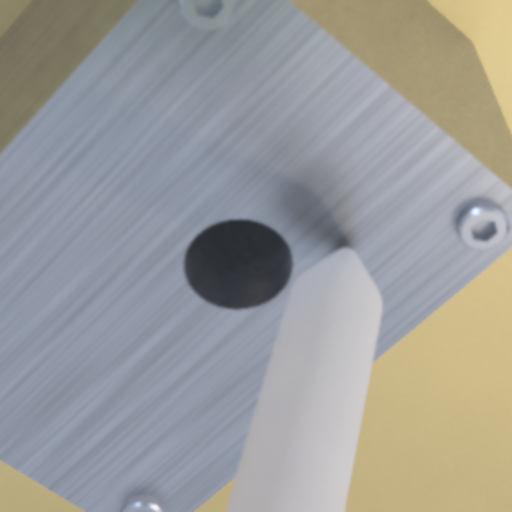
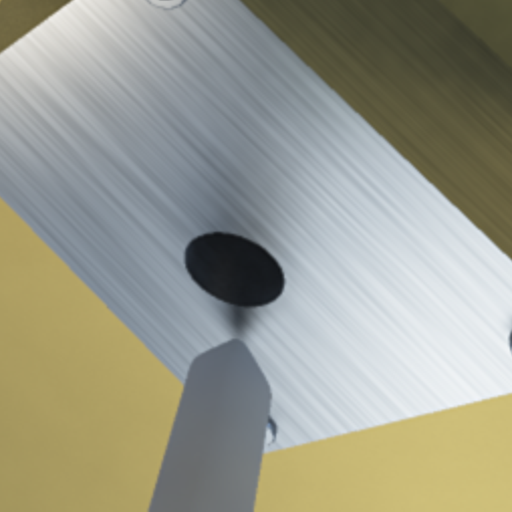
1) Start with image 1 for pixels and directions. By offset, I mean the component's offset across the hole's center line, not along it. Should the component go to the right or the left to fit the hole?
It should go to the left.
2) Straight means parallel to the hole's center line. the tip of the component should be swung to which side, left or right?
left
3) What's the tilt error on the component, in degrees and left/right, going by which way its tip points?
13° right
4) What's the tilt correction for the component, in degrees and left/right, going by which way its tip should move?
13° left
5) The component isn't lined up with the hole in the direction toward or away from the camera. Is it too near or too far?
Too near
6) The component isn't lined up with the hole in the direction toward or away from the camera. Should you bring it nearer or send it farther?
Farther
